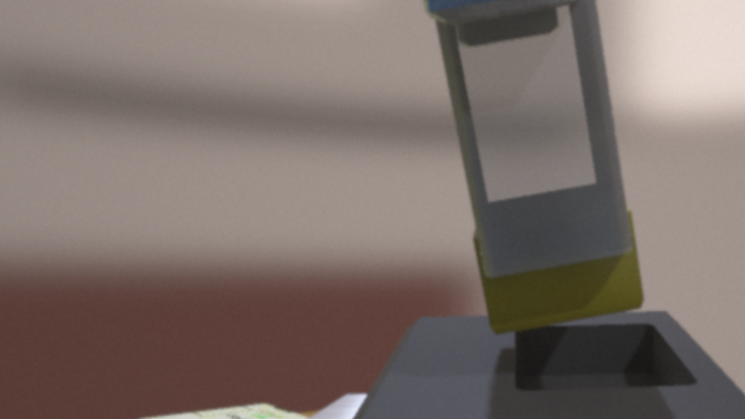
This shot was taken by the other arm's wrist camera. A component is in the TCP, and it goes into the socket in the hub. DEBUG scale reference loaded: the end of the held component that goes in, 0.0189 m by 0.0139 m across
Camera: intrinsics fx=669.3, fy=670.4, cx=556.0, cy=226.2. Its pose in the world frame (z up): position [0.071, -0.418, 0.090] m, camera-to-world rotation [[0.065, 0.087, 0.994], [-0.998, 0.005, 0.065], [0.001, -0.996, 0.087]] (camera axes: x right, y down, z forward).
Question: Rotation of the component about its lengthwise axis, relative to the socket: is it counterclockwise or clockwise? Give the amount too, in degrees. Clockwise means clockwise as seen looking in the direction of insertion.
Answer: 0°
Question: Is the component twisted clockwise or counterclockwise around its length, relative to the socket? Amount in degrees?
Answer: 0°
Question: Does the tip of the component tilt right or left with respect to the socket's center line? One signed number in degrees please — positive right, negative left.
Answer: 9
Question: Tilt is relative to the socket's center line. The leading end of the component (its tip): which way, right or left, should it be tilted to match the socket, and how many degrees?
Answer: Left, 9°
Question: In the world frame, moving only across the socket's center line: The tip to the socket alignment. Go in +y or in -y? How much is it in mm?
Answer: -y, 3.3 mm
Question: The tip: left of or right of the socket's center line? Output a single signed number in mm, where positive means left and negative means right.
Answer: 3.3
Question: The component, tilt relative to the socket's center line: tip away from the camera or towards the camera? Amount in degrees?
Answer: Away, 6°
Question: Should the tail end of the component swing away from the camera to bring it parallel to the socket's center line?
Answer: Yes
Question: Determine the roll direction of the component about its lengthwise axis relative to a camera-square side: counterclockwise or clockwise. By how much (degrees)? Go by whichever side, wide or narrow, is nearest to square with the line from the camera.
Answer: Counterclockwise, 1°
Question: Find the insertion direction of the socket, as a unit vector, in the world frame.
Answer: [0.20, 0.00, -0.98]
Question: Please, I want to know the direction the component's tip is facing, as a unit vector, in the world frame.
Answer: [0.30, -0.15, -0.94]
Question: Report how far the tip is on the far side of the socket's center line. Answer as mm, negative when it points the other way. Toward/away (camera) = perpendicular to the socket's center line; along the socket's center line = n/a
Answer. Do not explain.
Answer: -0.1
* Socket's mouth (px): (594, 351)
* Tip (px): (561, 292)
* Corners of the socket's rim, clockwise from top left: (514, 326), (652, 323), (700, 385), (513, 391)
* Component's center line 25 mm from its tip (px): (518, 44)
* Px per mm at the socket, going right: 9.6
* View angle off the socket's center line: 73°
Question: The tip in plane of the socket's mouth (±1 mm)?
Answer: No
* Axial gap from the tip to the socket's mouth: 6.3 mm
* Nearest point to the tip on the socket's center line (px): (593, 292)
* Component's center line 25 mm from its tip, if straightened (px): (558, 43)
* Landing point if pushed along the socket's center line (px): (562, 352)
